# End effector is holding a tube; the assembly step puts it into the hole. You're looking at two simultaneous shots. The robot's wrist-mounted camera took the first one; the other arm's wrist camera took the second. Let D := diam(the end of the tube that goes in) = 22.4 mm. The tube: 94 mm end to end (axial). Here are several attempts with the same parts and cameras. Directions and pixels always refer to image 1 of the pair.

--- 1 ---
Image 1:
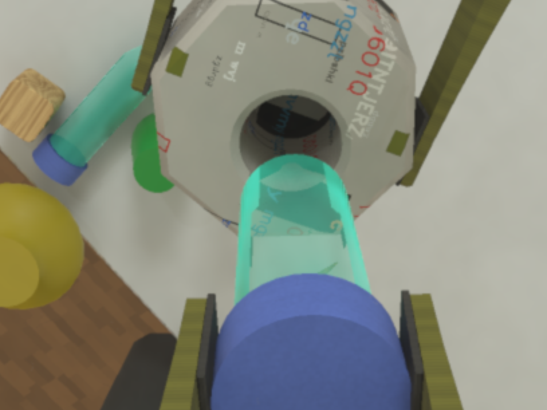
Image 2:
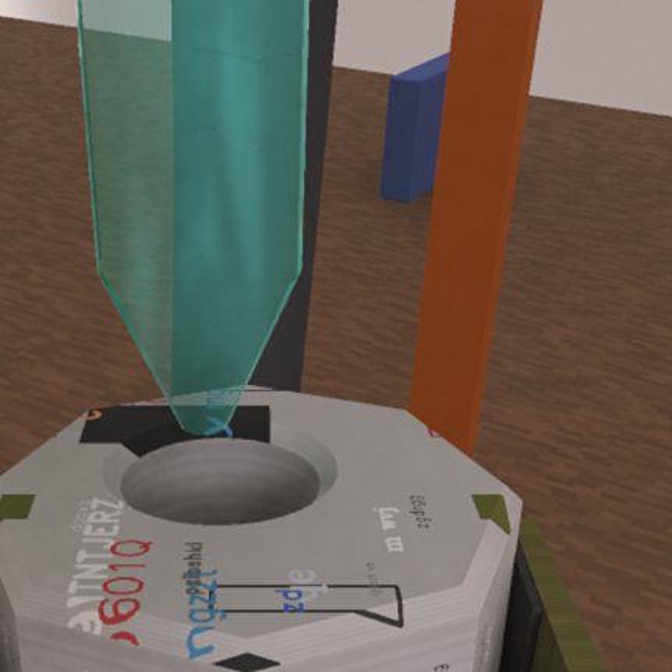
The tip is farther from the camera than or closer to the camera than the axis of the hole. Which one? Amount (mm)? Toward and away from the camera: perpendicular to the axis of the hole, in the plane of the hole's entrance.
5.1 mm farther

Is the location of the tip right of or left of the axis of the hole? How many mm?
0.3 mm right

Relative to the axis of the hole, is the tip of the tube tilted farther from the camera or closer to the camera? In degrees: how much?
5.0 deg farther

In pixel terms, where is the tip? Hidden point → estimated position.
(291, 174)

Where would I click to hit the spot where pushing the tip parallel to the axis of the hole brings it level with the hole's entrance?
(291, 168)

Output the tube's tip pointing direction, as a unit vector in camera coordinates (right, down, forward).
[-0.02, -0.41, 0.91]

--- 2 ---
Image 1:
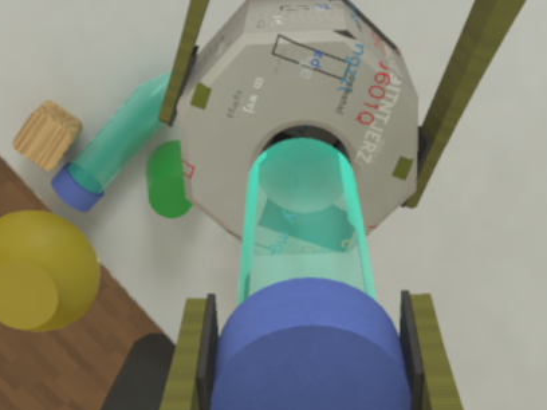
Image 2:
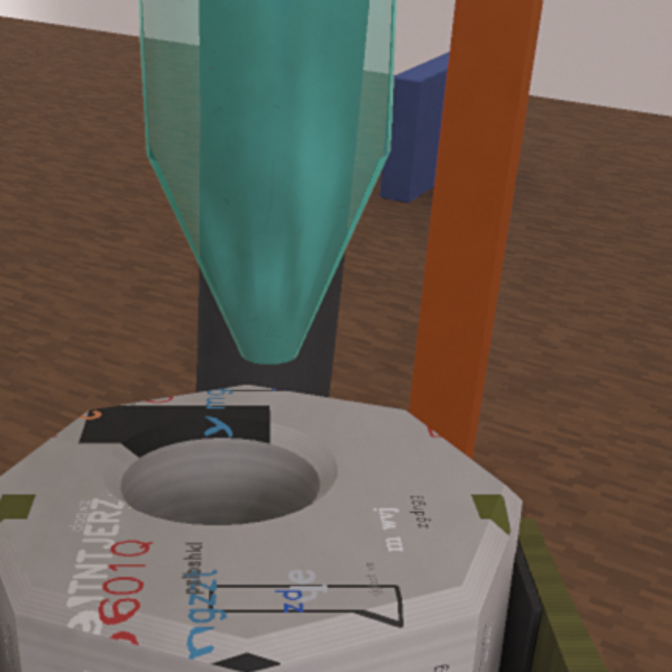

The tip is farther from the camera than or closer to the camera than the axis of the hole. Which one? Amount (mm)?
12.2 mm closer

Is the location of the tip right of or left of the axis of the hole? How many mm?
1.1 mm left

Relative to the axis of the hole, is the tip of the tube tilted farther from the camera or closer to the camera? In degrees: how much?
0.4 deg closer

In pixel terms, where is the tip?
(299, 153)

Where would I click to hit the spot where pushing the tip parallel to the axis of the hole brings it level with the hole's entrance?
(299, 126)

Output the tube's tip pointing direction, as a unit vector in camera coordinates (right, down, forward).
[0.00, -0.46, 0.89]

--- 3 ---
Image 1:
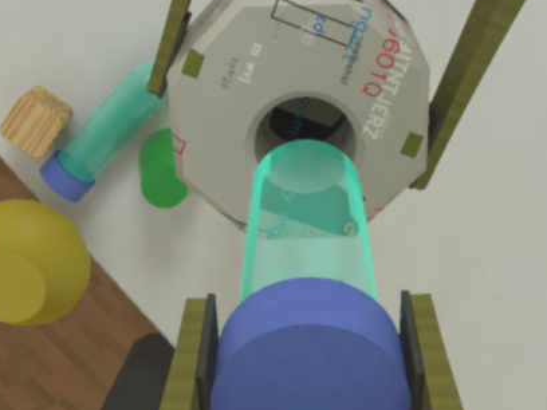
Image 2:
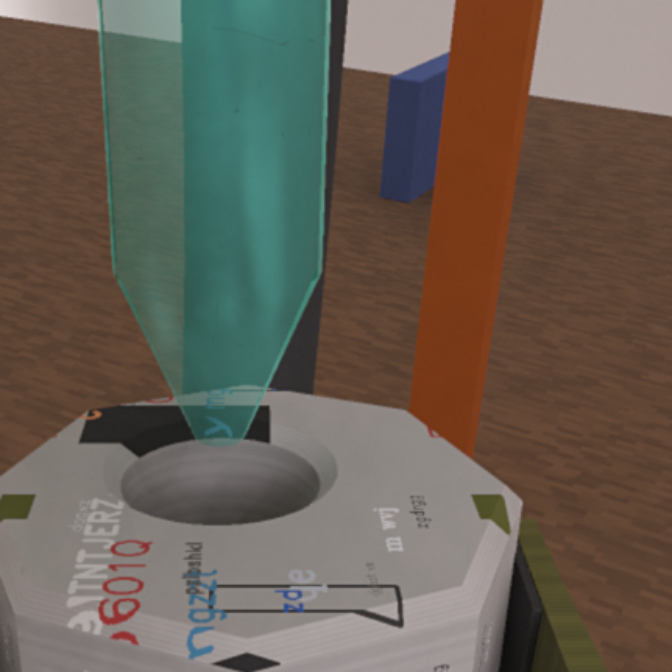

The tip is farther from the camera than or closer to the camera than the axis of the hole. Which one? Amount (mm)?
0.0 mm

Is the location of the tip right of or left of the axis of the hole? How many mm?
0.0 mm

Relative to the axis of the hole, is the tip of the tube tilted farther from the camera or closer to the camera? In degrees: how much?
0.0 deg

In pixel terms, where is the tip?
(305, 155)

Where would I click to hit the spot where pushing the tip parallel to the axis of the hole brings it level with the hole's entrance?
(305, 149)

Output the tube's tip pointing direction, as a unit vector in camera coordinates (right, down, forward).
[0.01, -0.46, 0.89]
